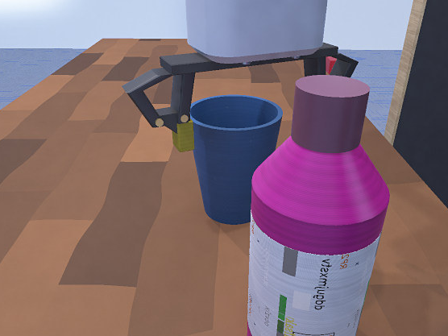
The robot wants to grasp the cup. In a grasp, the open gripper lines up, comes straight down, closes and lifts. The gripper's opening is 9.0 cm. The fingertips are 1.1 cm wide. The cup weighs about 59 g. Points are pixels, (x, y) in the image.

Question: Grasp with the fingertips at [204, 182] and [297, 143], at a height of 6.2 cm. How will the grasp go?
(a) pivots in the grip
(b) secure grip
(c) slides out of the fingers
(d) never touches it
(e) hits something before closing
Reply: c
